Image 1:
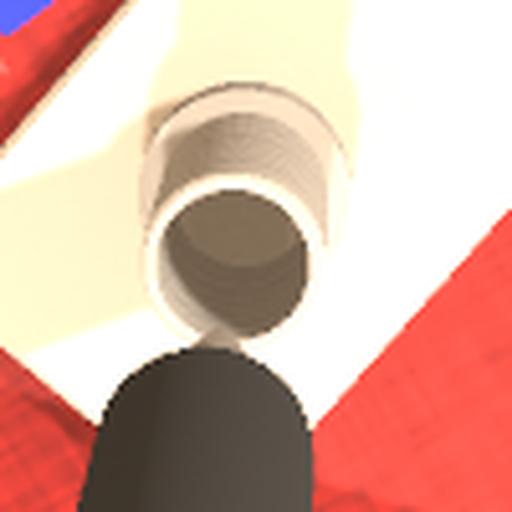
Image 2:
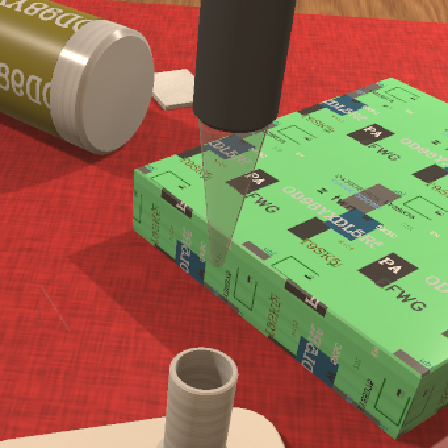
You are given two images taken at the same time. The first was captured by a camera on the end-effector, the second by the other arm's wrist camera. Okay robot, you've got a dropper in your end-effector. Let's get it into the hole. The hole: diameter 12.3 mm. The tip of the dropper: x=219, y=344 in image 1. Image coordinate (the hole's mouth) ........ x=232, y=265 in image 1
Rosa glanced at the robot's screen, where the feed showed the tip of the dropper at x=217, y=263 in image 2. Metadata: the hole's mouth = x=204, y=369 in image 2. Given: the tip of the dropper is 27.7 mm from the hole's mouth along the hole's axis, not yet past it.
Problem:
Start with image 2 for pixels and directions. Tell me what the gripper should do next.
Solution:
It's lined up and straight, so push it straight in.
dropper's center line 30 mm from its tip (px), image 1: x=204, y=453
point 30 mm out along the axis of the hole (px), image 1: x=218, y=353
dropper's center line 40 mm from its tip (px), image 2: x=242, y=43
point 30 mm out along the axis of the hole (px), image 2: x=218, y=252
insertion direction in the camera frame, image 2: [-0.02, 0.69, 0.72]
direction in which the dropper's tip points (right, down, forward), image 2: [-0.01, 0.69, 0.72]
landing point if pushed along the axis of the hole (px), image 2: x=203, y=369
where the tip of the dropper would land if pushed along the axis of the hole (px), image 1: x=232, y=264
